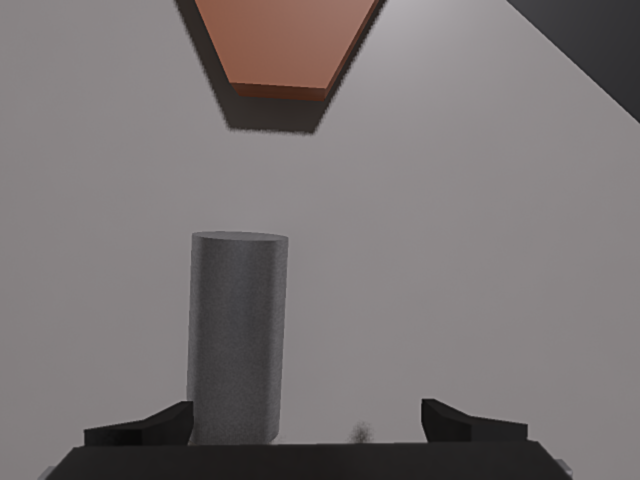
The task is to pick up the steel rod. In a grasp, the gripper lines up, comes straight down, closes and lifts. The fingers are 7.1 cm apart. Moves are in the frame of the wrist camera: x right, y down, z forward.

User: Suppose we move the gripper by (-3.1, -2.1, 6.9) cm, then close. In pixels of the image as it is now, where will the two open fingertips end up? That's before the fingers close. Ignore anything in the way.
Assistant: (159, 314) and (321, 313)

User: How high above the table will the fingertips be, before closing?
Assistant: 1.4 cm

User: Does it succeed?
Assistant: Yes.

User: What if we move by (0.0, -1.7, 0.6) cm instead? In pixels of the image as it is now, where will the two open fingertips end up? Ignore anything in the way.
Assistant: (198, 353) and (417, 351)

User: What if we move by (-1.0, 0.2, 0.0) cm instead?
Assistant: (162, 420) and (390, 417)

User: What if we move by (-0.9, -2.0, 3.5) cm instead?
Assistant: (191, 330) and (380, 329)

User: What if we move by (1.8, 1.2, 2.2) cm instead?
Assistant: (259, 425) and (460, 423)

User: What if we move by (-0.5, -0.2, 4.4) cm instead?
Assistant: (207, 371) and (388, 370)
